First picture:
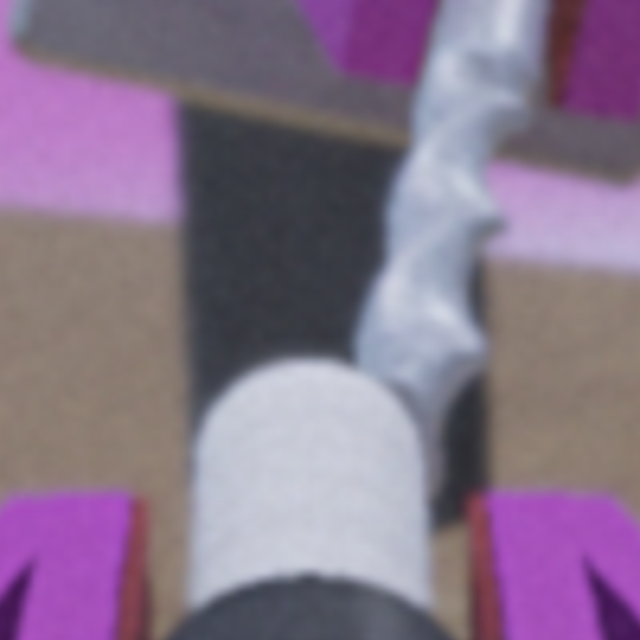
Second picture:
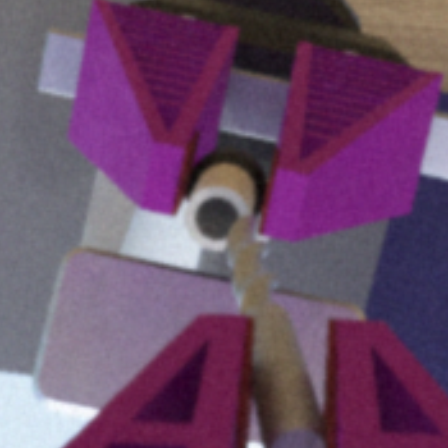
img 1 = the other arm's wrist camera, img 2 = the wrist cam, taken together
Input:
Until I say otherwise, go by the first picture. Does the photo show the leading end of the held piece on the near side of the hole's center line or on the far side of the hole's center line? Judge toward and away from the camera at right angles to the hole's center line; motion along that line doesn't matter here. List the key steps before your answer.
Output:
Leading end at (406, 440), hole at (309, 465)
Gap along the axis ≈ 0.3 mm
Pushed straight in, it lands at (406, 443)
Its miss has a component of 18.8 px to the near side
Scale that way ≈ 24.8 px/mm
Offset = 18.8 / 24.8 = 0.8 mm
=> near side
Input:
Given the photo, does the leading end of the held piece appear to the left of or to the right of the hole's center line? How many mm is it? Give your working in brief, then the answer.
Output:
Leading end at (406, 440), hole at (309, 465)
Gap along the axis ≈ 0.3 mm
Pushed straight in, it lands at (406, 443)
Its miss has a component of 97.7 px right
Scale that way ≈ 27.57 px/mm
Offset = 97.7 / 27.57 = 3.5 mm
=> right, 3.5 mm
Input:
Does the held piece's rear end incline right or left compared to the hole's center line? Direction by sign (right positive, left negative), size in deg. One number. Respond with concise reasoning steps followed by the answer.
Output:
Leading end at (406, 440)
30 mm back along its center line: (467, 138)
If it were straight, that would be at (387, 150)
The difference has a component of 79.6 px right
At about 22.37 px/mm, that's 79.6 / 22.37 = 3.6 mm
Its rear end leans asin(3.6 / 30) = 7° that way, so its leading end points left
=> 7
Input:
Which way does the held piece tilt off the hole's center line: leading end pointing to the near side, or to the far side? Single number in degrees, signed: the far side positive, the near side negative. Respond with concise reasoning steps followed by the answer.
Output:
Leading end at (406, 440)
30 mm back along its center line: (467, 138)
If it were straight, that would be at (387, 150)
The difference has a component of 10.5 px to the near side
At about 21.0 px/mm, that's 10.5 / 21.0 = 0.5 mm
Its rear end leans asin(0.5 / 30) = 1° that way, so its leading end points to the far side
=> 1
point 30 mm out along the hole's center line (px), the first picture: (309, 170)
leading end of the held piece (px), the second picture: (243, 232)
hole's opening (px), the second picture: (216, 218)
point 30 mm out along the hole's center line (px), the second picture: (196, 278)
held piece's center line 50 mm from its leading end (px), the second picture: (279, 379)
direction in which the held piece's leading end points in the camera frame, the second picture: [-0.09, -0.25, 0.96]
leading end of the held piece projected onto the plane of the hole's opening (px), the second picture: (243, 231)
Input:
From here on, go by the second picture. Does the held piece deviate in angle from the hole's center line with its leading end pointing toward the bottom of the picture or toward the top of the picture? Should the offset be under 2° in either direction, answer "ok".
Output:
up
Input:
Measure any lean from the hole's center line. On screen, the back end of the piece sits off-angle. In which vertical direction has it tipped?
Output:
Down
